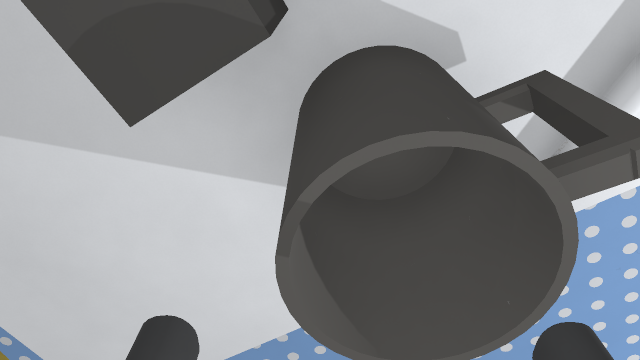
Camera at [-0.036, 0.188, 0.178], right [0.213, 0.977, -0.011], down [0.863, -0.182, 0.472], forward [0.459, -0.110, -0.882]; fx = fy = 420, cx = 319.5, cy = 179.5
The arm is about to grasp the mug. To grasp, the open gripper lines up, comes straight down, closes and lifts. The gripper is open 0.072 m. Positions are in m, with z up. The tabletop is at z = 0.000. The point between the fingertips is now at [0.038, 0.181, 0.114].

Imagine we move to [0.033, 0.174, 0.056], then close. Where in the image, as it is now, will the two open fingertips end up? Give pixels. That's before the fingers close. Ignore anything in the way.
[218, 192] and [433, 195]

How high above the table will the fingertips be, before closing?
0.056 m

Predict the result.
It's held firmly, and lifts cleanly.

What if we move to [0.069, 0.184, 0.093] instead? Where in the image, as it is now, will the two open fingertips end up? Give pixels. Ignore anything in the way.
[263, 351] and [510, 356]

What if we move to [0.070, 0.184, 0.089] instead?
[265, 345] and [503, 349]
